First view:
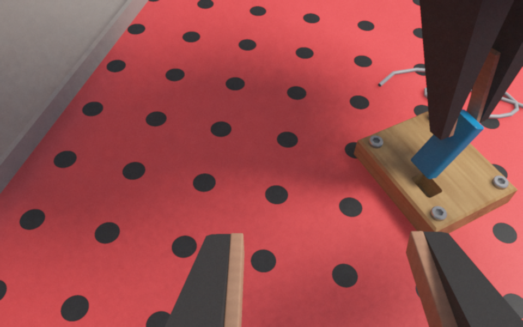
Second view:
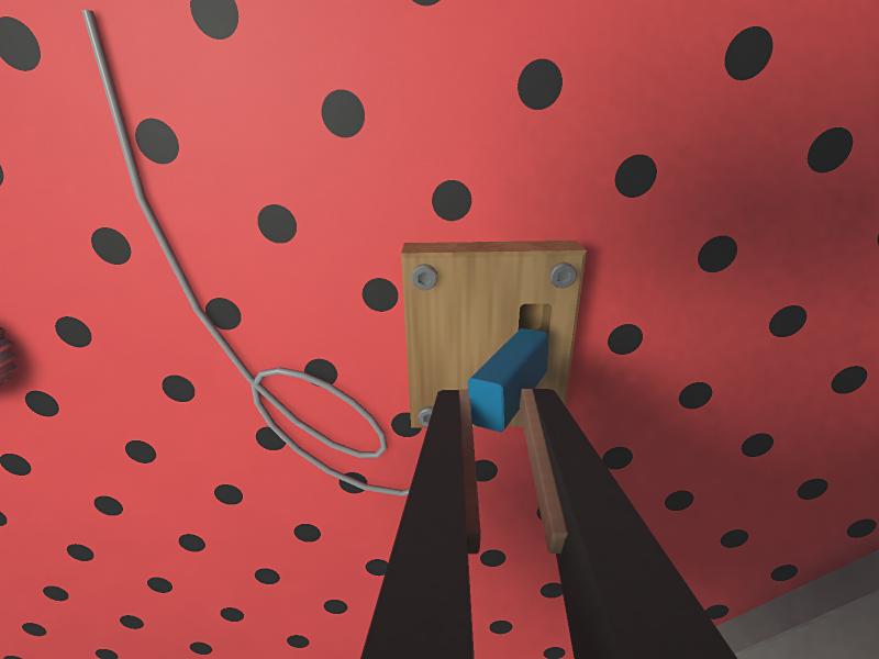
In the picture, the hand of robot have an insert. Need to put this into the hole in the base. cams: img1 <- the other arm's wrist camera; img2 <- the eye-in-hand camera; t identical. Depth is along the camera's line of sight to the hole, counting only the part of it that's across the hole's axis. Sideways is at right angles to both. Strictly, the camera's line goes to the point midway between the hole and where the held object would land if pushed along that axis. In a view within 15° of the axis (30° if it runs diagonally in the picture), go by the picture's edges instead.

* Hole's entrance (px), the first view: [426, 184]
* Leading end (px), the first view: [422, 169]
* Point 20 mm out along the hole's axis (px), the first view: [442, 154]
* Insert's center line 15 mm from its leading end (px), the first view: [447, 142]
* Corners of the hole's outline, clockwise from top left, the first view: [410, 178], [425, 171], [443, 191], [428, 198]
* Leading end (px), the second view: [533, 350]
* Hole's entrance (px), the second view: [534, 324]
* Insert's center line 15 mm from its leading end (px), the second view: [510, 377]
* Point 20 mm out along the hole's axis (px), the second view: [552, 364]
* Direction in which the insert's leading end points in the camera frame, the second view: [0.52, -0.37, 0.77]
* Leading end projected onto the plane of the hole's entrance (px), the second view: [530, 342]
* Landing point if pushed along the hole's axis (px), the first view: [420, 175]
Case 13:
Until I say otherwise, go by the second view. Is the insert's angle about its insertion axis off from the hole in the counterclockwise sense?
Yes.
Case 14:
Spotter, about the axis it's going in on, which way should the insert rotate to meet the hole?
Clockwise
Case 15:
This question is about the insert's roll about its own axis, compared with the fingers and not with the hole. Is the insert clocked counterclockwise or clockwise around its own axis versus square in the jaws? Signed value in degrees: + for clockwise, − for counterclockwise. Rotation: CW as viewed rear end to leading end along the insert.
-4
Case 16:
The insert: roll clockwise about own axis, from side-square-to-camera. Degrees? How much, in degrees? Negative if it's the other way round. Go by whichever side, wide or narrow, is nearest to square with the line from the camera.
-35
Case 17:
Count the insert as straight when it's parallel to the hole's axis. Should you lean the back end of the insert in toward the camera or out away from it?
away
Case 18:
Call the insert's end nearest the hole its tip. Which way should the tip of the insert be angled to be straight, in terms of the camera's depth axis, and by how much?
Toward the camera, 15°
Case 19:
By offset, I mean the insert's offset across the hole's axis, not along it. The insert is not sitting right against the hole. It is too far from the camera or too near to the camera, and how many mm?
Too far from the camera, by 4.4 mm.
